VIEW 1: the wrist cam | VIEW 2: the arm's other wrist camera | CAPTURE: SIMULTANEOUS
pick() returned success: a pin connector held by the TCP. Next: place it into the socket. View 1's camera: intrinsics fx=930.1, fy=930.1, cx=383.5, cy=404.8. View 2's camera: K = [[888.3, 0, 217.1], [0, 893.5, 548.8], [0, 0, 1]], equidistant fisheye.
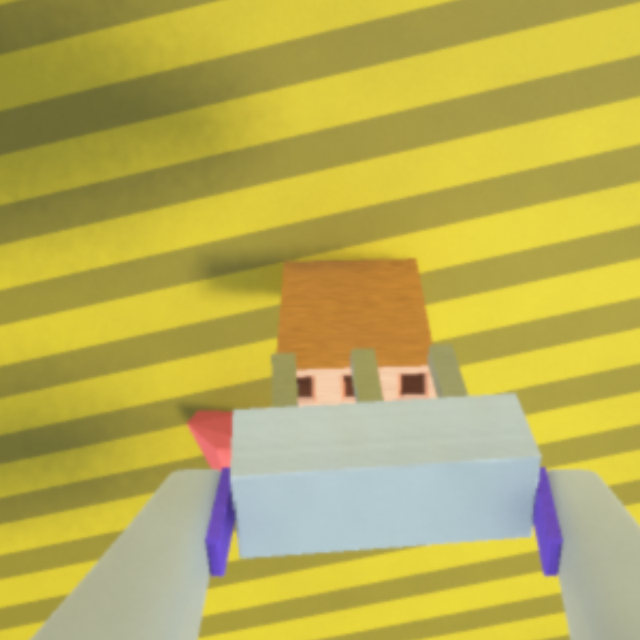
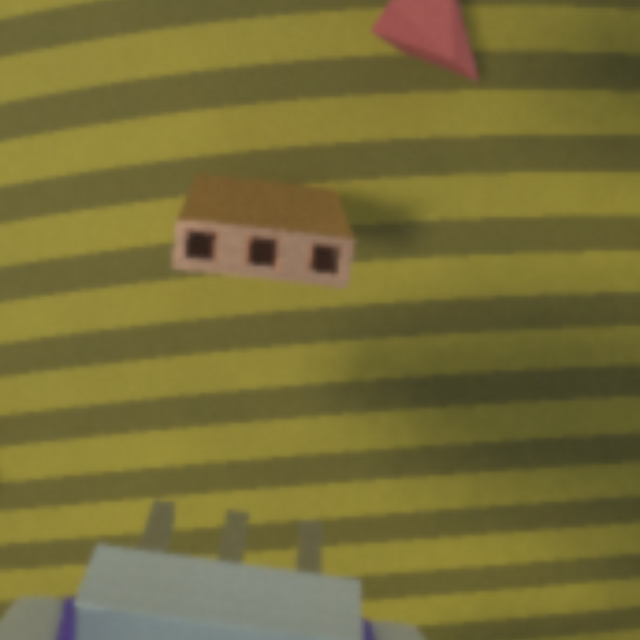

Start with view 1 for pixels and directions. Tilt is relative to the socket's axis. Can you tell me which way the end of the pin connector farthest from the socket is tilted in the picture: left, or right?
Right
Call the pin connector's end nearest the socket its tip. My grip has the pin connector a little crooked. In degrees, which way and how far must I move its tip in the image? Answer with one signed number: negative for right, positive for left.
-3°
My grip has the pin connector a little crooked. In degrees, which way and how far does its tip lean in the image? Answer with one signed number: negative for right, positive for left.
3°
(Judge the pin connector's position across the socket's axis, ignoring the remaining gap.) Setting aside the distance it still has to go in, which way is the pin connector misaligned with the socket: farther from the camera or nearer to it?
Nearer
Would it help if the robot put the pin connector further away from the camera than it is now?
Yes
